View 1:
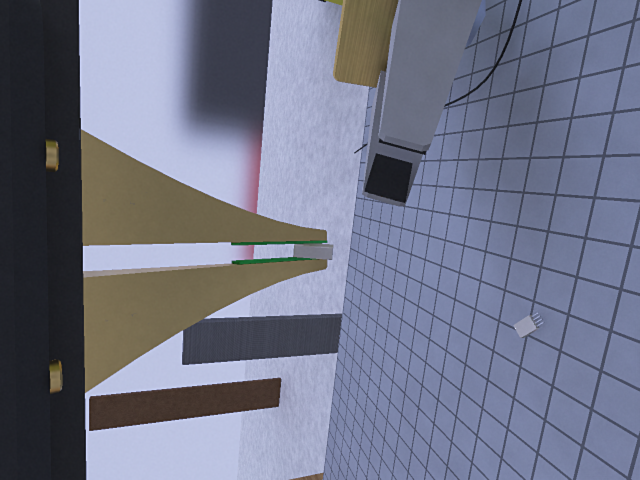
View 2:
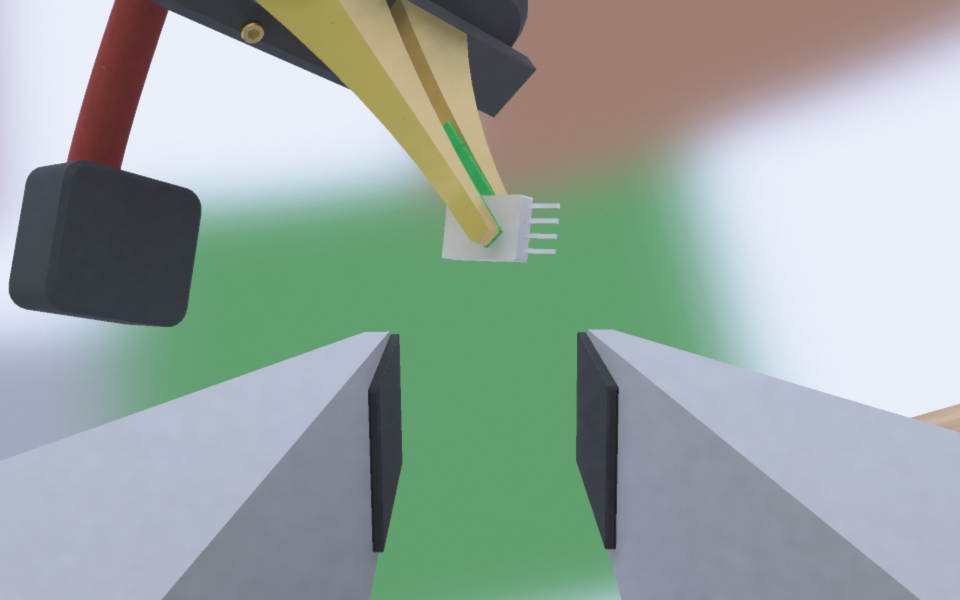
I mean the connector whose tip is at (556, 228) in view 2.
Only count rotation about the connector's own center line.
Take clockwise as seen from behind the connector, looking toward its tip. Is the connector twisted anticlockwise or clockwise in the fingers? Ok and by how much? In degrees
5° clockwise
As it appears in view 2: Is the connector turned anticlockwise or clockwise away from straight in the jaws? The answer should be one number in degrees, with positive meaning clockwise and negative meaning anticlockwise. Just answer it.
-5
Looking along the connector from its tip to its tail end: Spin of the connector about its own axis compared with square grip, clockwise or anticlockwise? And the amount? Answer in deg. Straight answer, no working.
5° anticlockwise
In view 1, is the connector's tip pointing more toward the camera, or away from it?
Away
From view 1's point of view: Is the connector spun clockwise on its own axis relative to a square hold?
Yes
